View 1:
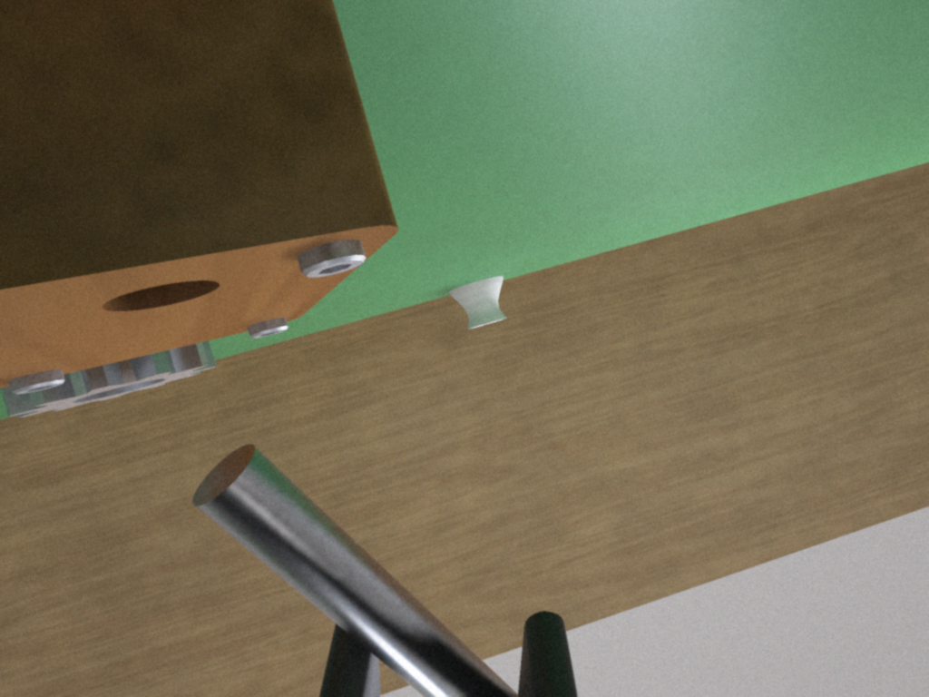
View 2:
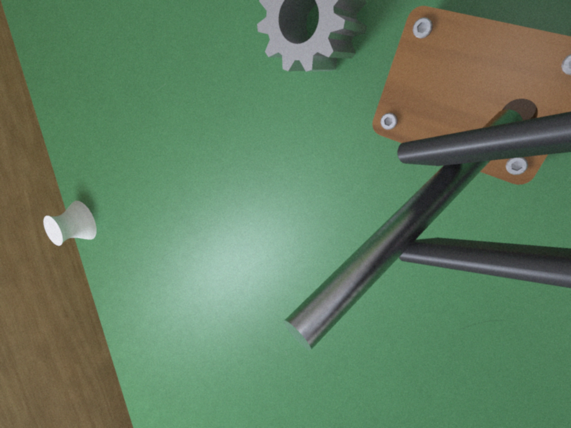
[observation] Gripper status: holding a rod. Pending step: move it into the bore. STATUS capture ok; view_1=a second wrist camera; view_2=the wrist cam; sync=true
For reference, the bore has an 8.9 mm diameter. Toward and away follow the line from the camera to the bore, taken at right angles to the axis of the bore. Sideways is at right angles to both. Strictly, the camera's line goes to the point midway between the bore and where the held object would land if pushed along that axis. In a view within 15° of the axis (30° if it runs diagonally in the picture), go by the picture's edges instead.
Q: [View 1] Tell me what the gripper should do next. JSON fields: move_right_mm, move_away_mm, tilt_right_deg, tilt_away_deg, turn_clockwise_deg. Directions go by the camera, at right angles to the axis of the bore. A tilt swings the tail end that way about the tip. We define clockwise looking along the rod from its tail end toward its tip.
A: {"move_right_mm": -0.6, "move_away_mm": -2.0, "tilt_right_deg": -28, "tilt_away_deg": -15, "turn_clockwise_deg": 0}
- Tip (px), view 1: (224, 473)
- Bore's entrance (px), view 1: (163, 296)
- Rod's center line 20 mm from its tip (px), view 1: (368, 601)
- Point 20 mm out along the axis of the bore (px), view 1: (232, 529)
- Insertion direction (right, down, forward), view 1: [-0.28, -0.96, -0.02]
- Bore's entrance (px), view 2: (518, 115)
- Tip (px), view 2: (508, 121)
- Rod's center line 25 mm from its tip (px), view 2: (453, 177)
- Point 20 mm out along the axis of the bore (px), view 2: (517, 123)
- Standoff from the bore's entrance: 0.0156 m
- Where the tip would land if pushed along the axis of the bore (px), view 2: (510, 115)
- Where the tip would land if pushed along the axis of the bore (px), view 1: (172, 299)

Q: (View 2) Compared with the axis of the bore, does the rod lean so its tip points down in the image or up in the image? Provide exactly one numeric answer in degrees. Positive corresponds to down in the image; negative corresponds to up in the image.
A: -24

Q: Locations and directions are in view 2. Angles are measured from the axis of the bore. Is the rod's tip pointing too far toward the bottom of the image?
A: No
